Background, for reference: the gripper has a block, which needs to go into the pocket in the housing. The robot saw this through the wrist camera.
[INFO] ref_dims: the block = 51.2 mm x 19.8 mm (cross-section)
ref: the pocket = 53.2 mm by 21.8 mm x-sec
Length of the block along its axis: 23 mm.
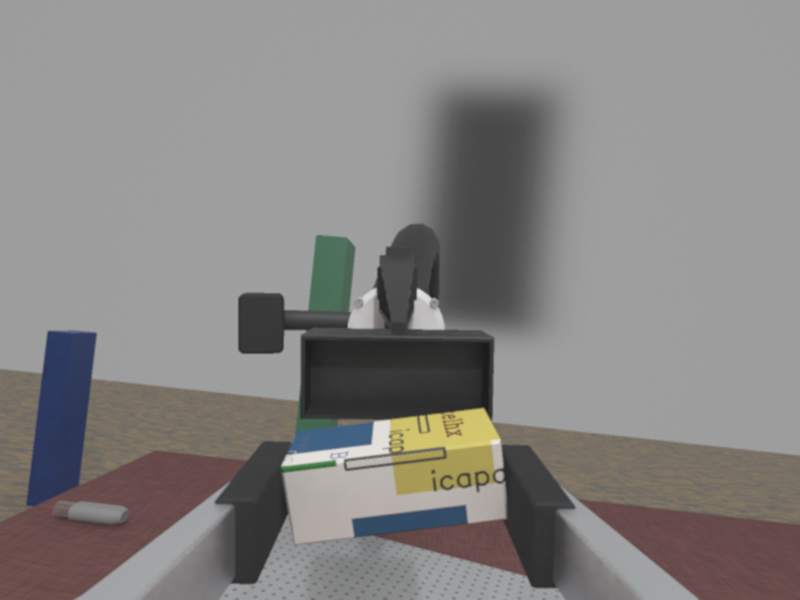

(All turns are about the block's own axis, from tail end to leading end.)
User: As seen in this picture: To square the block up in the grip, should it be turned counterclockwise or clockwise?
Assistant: Clockwise
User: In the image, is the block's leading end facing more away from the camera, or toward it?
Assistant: Away
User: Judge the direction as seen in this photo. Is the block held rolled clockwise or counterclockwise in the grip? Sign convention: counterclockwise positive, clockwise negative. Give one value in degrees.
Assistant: 8
